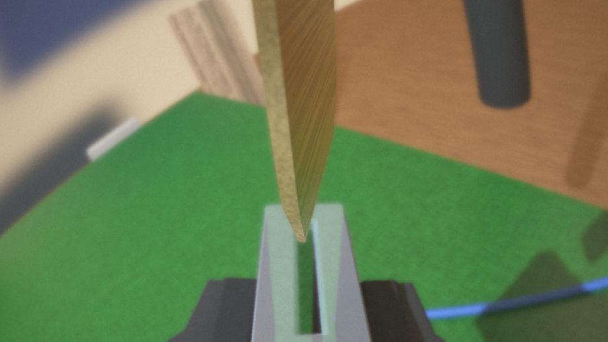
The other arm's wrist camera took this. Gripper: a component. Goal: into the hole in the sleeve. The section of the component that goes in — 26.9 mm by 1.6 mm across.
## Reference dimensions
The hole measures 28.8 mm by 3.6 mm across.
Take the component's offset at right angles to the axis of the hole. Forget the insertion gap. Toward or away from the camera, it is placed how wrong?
Too much toward the camera
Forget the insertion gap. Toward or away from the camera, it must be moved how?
Away from the camera
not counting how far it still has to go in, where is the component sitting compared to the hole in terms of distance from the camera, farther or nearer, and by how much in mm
nearer, 5 mm
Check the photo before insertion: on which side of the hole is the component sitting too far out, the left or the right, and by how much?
The right, 2 mm
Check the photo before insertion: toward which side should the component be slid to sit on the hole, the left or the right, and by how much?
The left, 2 mm
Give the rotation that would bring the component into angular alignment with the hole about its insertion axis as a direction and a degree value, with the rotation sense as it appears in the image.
anticlockwise 14 deg
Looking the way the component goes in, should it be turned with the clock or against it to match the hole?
Against it
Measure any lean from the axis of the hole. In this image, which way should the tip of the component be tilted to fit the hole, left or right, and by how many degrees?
Left, 4 degrees
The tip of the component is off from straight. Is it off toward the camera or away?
away
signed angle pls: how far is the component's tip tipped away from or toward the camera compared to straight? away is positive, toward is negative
+12°
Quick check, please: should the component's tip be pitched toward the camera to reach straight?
Yes
